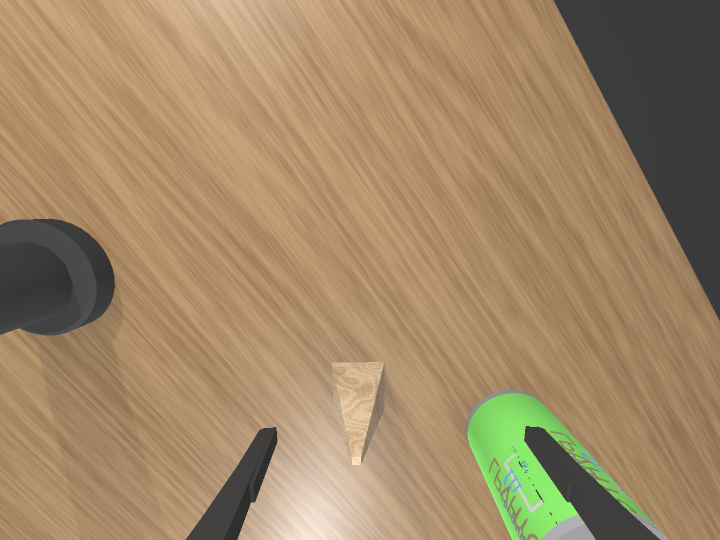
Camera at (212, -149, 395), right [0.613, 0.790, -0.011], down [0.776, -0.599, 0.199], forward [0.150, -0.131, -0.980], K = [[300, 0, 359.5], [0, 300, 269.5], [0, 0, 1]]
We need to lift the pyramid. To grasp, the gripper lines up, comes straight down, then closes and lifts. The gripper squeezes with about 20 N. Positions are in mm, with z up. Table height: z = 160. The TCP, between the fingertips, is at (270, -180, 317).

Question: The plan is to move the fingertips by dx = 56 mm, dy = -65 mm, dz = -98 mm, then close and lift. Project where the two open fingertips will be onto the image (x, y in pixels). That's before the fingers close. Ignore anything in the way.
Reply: (300, 436) and (408, 435)

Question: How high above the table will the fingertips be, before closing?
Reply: 60 mm

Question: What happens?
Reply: It's held firmly, and lifts cleanly.

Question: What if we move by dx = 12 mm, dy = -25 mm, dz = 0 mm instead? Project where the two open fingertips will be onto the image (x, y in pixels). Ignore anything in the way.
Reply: (243, 502) and (477, 501)

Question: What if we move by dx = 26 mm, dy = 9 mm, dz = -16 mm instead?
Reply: (354, 439) and (560, 438)

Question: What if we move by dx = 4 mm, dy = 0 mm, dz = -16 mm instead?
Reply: (297, 408) and (506, 407)

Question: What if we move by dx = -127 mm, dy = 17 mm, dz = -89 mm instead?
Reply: (190, 120) and (331, 117)
